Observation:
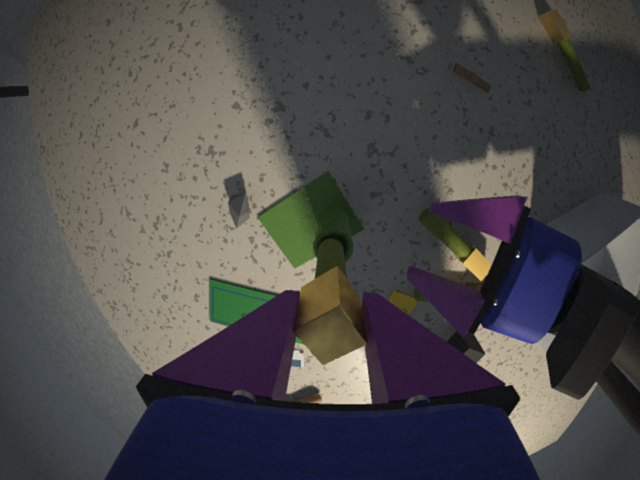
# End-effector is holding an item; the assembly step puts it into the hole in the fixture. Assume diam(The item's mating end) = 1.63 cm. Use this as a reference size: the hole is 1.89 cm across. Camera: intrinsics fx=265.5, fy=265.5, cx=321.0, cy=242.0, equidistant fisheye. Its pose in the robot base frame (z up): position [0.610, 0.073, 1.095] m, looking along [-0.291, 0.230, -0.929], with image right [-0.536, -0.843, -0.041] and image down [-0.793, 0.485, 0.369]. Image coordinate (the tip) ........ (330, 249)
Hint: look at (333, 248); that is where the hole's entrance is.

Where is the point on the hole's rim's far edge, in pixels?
(333, 261)

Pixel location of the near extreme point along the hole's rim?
(333, 235)

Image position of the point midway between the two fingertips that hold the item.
(331, 304)

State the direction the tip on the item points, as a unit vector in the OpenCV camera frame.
[0.03, -0.29, 0.96]

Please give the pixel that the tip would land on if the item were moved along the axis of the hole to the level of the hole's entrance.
(330, 249)

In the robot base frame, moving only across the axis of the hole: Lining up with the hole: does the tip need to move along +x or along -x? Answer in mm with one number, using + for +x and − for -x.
0

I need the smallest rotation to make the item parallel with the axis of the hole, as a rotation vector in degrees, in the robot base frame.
[-3, -4, 0]

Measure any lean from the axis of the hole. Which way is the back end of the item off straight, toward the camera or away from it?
Toward the camera, by 5°.

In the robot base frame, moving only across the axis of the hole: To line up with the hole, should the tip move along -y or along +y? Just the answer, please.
-y

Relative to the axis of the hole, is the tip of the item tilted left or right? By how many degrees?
0°

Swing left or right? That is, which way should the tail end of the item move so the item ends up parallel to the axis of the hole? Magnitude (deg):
0°

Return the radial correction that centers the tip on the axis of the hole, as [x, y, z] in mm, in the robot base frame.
[-0.2, -1.7, 0.0]

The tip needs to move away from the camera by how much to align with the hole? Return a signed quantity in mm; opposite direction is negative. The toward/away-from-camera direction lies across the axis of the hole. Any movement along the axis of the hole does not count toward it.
-1
